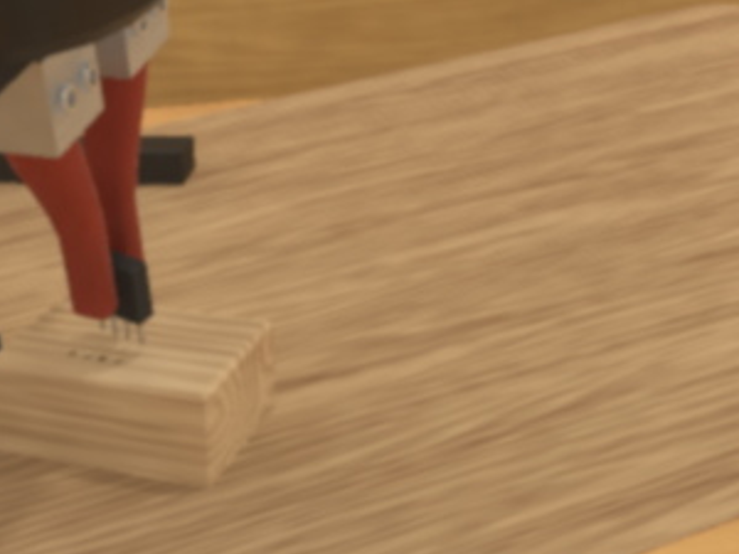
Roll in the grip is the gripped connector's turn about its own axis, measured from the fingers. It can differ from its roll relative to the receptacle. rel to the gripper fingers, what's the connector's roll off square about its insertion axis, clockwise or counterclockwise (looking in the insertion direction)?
clockwise
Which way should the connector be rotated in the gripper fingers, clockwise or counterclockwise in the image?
Counterclockwise
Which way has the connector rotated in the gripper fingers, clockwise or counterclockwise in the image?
Clockwise
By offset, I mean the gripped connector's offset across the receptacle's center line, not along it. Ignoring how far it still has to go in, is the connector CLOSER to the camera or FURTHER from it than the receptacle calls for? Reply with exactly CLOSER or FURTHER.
FURTHER
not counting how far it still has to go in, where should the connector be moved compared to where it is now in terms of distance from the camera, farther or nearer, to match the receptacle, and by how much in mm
nearer, 3.2 mm
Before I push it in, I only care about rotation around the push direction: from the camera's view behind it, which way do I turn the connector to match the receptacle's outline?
Counterclockwise
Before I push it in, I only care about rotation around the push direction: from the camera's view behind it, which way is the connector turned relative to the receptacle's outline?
Clockwise
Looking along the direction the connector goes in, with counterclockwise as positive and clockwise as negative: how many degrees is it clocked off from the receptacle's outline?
-15°
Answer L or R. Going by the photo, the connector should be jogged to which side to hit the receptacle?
L
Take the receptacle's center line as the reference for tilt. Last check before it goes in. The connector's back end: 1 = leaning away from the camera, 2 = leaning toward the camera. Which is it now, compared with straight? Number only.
2
